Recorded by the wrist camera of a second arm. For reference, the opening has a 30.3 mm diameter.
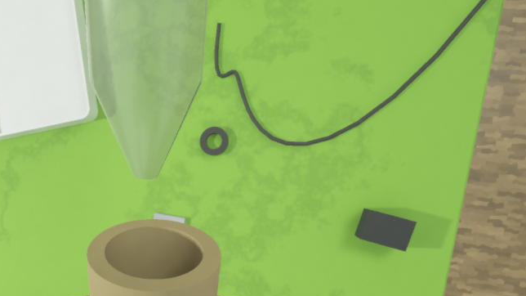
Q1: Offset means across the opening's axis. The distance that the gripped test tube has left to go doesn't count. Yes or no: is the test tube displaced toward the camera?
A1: No

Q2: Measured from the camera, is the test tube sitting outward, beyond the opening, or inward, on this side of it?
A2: Outward

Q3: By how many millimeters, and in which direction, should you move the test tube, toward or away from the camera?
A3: 2.2 mm toward the camera

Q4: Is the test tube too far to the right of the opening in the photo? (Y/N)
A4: N

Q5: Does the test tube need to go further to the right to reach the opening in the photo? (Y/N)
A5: Y

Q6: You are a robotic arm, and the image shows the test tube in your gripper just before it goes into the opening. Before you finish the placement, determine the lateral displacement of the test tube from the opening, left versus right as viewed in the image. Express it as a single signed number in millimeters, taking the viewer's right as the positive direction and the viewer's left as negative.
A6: -2.6 mm
